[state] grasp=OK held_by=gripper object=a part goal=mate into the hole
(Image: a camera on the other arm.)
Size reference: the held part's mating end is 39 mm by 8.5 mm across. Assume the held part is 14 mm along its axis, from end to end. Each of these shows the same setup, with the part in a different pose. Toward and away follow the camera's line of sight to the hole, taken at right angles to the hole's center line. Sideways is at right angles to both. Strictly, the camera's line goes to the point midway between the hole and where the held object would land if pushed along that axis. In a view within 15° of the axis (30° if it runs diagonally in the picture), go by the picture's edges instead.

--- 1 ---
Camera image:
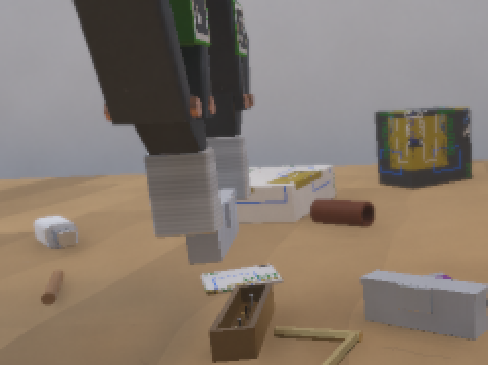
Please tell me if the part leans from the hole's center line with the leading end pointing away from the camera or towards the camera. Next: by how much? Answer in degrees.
away, 0.3°

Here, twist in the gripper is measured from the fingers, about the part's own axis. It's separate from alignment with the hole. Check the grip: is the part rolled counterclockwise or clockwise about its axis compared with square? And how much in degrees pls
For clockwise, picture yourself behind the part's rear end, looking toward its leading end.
counterclockwise, 2.5°

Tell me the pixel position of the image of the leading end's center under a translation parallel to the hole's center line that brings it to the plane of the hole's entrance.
[223, 306]

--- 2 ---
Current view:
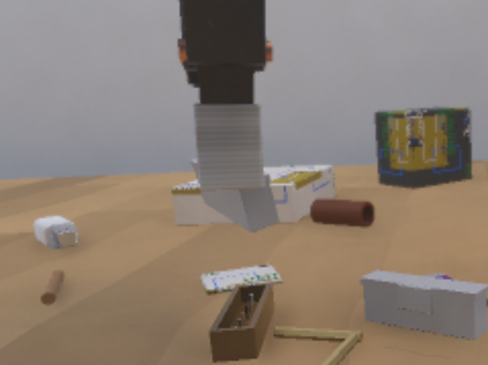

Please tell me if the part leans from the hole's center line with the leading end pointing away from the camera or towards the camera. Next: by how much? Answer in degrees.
away, 8.2°

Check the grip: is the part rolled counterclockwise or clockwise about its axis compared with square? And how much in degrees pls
counterclockwise, 15.3°

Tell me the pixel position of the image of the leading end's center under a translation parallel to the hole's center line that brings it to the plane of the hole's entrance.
[250, 306]

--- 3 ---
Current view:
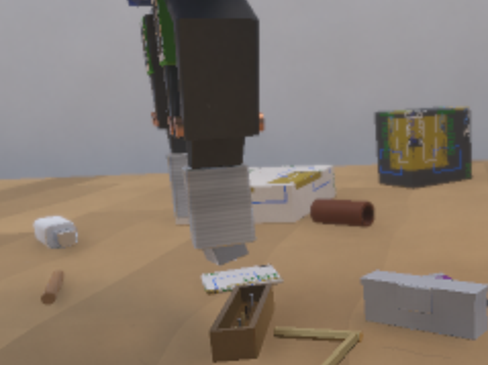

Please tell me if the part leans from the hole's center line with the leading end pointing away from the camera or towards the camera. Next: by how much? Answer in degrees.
towards, 8.8°

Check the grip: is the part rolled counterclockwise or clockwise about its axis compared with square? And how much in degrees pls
counterclockwise, 1.4°

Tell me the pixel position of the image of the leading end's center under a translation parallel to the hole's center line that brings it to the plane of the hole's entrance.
[232, 304]

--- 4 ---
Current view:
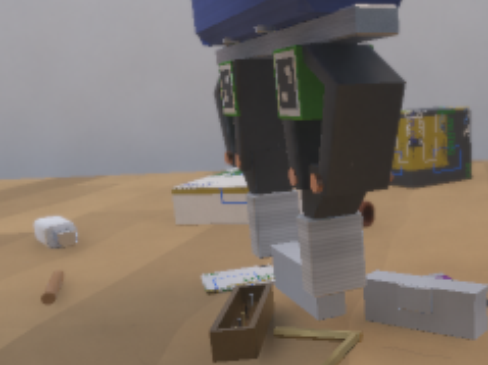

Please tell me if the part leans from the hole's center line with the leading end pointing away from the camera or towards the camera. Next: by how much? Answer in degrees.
0.0°

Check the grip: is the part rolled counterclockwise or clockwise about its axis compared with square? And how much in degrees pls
0.0°

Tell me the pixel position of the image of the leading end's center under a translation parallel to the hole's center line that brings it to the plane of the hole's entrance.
[308, 300]

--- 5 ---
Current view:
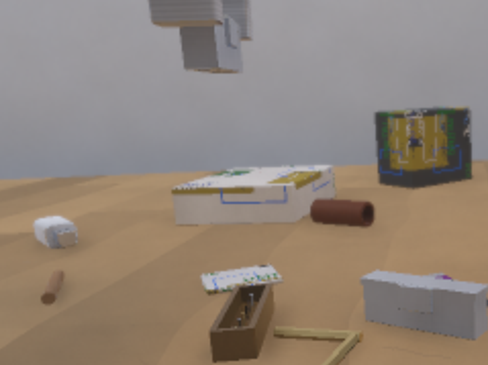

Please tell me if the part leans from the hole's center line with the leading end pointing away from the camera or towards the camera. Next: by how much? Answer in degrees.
0.0°

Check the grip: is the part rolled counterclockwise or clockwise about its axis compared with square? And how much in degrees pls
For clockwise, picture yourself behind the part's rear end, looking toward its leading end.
0.0°

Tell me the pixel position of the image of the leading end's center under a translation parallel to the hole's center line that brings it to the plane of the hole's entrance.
[243, 304]

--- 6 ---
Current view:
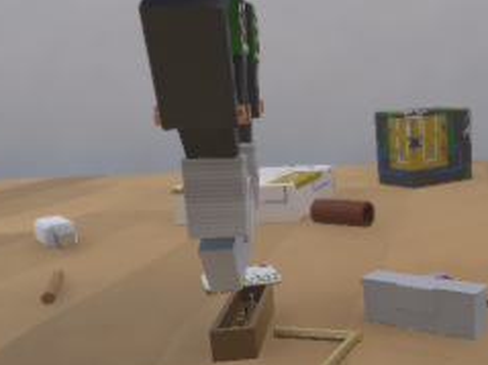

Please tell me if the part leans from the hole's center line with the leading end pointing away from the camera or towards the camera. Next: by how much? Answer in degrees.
away, 19.9°

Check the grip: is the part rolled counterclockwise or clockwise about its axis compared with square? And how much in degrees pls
clockwise, 5.6°

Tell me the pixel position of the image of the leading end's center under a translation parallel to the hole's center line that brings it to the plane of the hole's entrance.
[242, 306]

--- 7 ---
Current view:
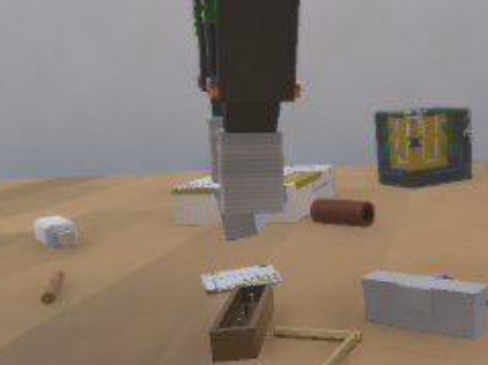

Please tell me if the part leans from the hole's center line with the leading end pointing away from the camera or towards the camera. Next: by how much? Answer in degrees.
towards, 3.5°

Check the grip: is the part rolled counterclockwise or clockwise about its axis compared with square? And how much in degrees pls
clockwise, 13.3°

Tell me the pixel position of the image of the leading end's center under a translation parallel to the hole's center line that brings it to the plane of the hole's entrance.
[261, 303]

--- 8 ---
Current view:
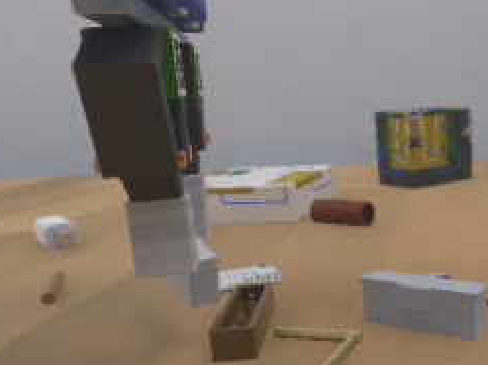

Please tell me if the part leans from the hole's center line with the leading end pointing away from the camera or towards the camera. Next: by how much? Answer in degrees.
away, 7.3°

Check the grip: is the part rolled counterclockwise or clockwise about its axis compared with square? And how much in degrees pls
counterclockwise, 23.8°

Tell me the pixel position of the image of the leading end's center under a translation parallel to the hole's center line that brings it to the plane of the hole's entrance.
[186, 302]
